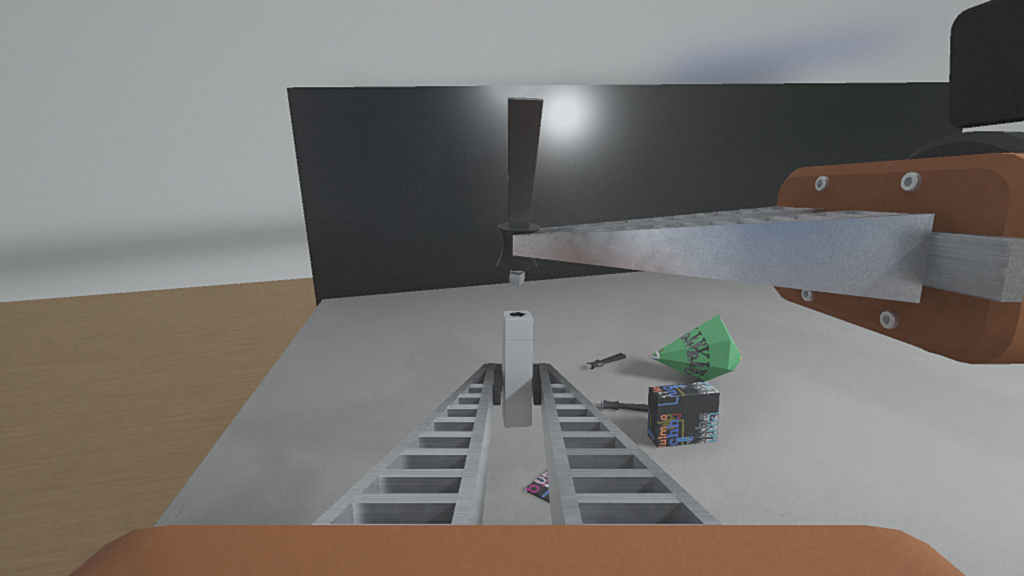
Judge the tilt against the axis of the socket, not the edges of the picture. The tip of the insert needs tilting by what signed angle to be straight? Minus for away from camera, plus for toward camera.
+15°
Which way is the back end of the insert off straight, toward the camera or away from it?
Toward the camera, by 15°.
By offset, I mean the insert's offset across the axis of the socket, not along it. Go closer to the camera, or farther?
Closer.
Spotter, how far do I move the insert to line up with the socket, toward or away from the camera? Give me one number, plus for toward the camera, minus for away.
+2.1 mm
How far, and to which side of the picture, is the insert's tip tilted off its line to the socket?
2° to the left
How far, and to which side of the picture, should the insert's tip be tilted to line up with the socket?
2° to the right
